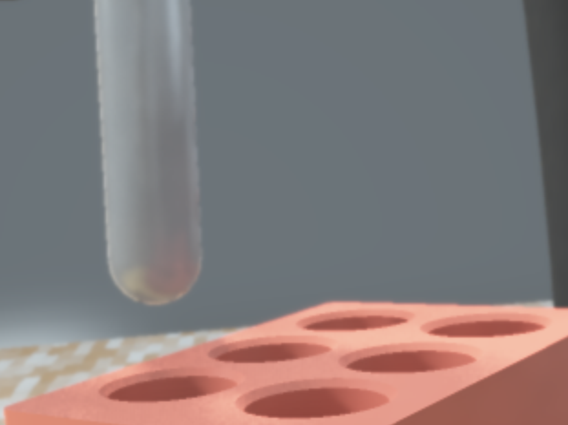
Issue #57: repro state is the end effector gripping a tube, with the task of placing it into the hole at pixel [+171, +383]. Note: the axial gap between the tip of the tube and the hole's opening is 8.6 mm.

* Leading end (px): (157, 303)
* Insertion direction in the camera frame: [0.09, 0.99, 0.11]
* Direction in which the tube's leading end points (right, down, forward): [0.05, 0.99, 0.09]
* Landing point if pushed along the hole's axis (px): (160, 333)

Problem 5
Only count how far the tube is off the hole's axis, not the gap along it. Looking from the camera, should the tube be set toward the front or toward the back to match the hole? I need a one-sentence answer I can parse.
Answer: It should be set toward the front.

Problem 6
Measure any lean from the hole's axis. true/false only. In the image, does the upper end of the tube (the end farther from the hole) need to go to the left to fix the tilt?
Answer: true

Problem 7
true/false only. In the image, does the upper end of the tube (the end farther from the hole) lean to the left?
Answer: false

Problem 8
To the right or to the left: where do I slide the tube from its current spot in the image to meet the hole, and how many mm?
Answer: To the right, 1.6 mm

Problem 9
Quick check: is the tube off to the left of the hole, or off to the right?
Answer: It's off to the left.
